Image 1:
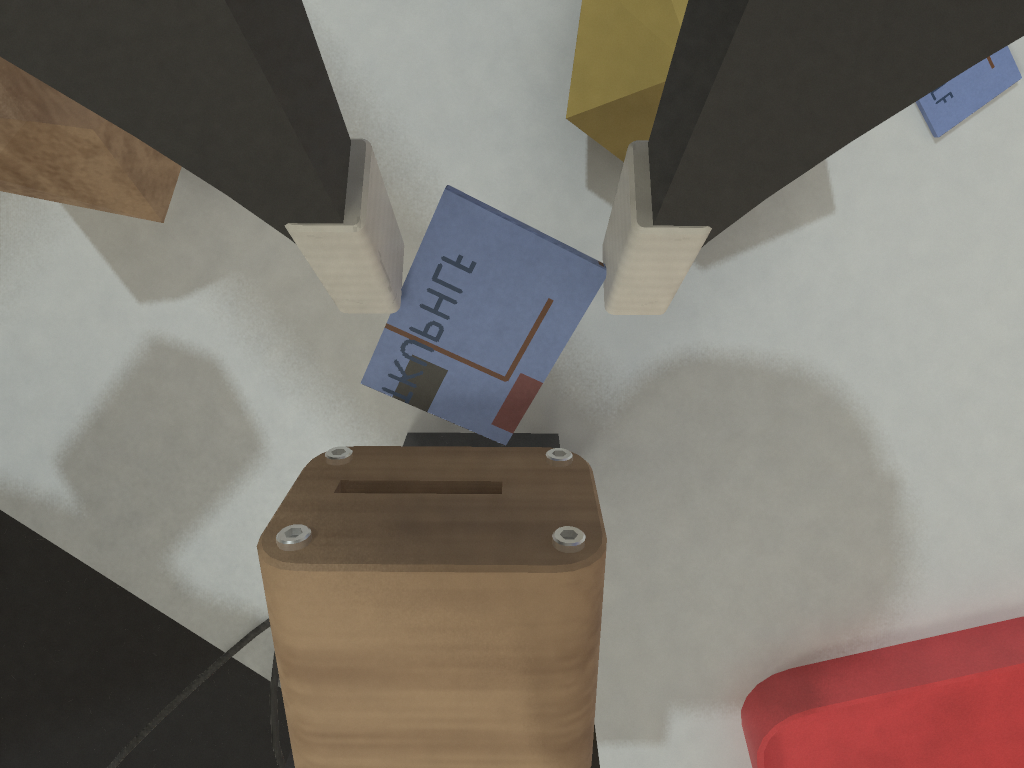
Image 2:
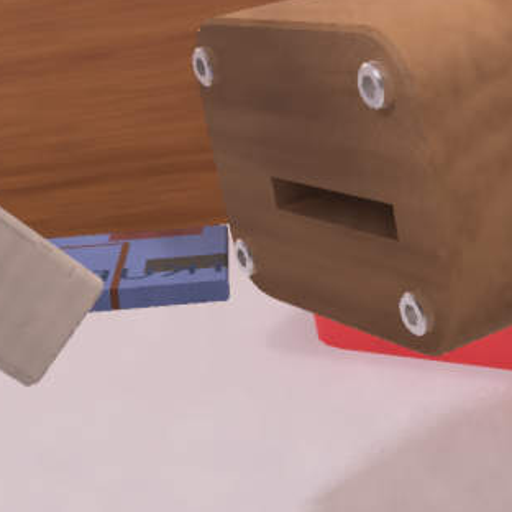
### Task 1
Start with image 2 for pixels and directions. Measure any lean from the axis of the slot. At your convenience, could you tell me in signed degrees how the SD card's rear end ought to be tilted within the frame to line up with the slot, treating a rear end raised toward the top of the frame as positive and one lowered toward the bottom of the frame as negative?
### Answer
-14°

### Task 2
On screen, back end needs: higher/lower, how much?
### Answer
Lower, 14°

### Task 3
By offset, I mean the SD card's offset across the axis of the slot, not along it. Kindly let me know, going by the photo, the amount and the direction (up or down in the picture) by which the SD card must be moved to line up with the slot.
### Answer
Up, 1.8 mm

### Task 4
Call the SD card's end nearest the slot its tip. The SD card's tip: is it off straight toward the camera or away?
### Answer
Toward, by 24°.

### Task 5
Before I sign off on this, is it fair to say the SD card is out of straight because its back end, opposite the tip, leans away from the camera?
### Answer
Yes

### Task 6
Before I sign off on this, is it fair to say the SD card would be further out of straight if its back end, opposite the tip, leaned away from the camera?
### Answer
Yes

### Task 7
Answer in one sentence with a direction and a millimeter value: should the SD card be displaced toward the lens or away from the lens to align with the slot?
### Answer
It should be displaced 3.2 mm toward the lens.

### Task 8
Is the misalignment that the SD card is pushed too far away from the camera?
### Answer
Yes

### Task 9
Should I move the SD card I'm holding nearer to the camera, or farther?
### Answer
I should move it nearer.
